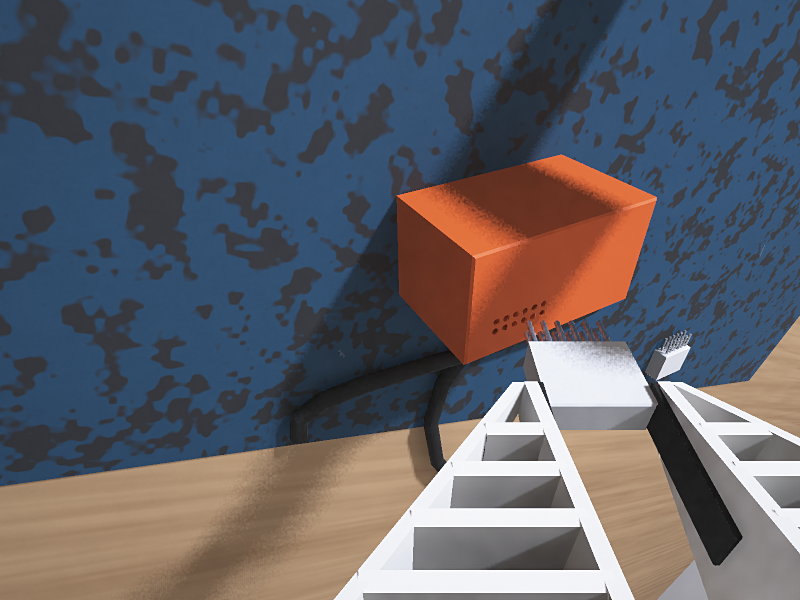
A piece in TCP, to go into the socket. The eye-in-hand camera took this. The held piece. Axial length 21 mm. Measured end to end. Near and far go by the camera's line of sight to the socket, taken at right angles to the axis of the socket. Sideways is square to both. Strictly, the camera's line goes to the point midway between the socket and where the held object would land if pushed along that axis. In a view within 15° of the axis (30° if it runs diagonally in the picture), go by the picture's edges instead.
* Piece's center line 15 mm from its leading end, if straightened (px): (627, 380)
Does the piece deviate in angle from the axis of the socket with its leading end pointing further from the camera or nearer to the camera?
Further
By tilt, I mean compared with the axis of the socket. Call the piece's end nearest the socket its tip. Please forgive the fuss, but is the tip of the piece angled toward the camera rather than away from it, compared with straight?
No
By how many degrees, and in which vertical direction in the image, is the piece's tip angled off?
20.5° up
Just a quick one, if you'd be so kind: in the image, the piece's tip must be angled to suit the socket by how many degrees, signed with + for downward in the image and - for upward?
+20.5°
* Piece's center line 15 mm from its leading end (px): (586, 389)
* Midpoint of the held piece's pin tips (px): (562, 327)
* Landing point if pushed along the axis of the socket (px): (513, 288)
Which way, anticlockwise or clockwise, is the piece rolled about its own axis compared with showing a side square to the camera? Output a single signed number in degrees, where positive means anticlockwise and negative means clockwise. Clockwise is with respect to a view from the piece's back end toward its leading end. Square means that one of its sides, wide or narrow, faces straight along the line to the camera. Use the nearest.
-26.7
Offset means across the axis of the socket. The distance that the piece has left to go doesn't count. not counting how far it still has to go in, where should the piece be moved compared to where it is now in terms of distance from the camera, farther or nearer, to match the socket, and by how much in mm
farther, 8 mm
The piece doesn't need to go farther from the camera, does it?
Yes, it does.
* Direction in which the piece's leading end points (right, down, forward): [0.00, -0.61, 0.79]
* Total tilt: 28.1°
